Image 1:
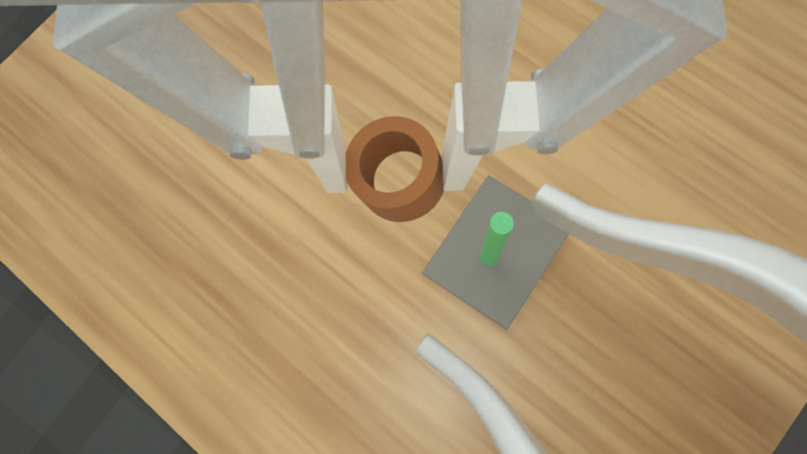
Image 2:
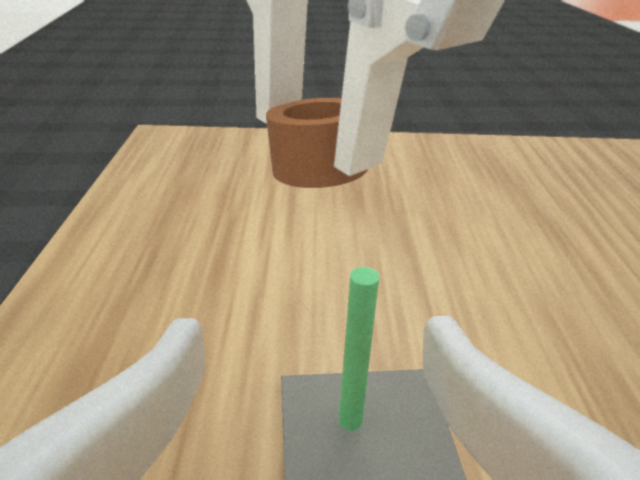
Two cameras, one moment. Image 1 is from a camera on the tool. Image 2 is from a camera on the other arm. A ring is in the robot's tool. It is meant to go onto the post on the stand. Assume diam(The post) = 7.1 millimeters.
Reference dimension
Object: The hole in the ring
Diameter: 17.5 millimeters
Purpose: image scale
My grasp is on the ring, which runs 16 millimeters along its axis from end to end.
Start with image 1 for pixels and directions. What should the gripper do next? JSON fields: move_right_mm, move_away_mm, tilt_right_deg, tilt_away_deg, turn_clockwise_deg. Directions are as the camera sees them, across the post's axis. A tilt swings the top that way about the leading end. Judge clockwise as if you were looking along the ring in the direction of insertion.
{"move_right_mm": 30.7, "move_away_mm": -8.3, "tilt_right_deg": 8, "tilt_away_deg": 1, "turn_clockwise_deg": 0}
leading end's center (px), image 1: (402, 179)
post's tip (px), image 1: (501, 222)
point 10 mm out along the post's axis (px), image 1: (505, 214)
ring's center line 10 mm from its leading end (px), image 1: (395, 168)
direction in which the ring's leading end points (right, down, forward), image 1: [0.20, 0.23, 0.95]
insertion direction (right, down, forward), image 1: [0.06, 0.24, 0.97]
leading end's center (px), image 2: (320, 169)
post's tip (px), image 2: (364, 275)
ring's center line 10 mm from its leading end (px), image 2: (318, 134)
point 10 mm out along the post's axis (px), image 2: (368, 241)
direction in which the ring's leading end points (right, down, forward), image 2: [0.07, 0.88, 0.47]
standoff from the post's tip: 13.1 mm
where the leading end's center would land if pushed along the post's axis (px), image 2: (319, 210)
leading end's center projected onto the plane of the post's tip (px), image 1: (405, 192)
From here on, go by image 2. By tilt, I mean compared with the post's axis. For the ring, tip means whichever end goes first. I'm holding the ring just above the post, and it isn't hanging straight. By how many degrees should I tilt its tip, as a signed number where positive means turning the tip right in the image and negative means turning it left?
-6°
